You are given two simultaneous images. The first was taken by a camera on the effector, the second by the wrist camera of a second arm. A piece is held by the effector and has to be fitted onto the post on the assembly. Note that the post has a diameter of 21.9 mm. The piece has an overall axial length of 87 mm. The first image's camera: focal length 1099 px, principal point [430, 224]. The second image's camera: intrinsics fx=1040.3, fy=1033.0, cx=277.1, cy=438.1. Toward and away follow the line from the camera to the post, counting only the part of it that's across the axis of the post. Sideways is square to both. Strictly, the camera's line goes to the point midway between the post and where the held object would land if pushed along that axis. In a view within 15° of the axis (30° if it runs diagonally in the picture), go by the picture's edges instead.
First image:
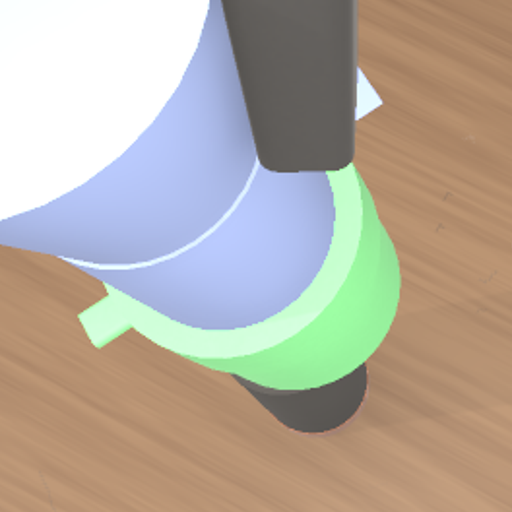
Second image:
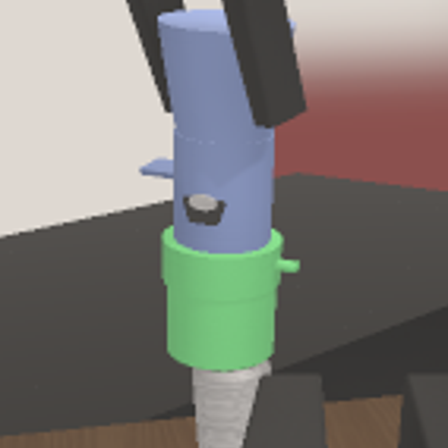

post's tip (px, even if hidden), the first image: [257, 284]
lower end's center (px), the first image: [298, 286]
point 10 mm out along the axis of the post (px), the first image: [247, 267]
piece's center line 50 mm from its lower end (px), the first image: [172, 172]
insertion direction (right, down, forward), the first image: [-0.01, 0.29, 0.96]
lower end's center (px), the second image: [220, 347]
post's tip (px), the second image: [230, 361]
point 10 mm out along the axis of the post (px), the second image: [228, 327]
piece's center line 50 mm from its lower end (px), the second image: [223, 172]
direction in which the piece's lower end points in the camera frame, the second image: [-0.05, 0.86, 0.51]
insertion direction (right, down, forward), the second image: [0.05, 0.91, 0.41]
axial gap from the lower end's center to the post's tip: 2.3 mm
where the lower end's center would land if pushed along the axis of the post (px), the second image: [220, 355]
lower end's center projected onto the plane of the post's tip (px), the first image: [299, 290]
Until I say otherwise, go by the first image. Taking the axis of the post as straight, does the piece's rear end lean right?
no
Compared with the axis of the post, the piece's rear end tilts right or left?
left
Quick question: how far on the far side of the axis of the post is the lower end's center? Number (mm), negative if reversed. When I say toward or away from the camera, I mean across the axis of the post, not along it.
-3.7
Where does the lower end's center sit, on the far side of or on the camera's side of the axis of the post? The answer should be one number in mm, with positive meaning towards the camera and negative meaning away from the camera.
3.7
